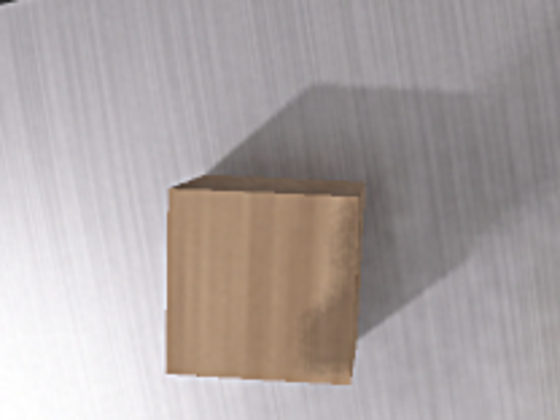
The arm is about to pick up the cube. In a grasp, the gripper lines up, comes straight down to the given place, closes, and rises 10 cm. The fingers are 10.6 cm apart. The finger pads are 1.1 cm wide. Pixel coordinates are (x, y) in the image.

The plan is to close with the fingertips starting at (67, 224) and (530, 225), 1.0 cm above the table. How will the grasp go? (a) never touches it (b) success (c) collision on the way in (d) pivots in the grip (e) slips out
b
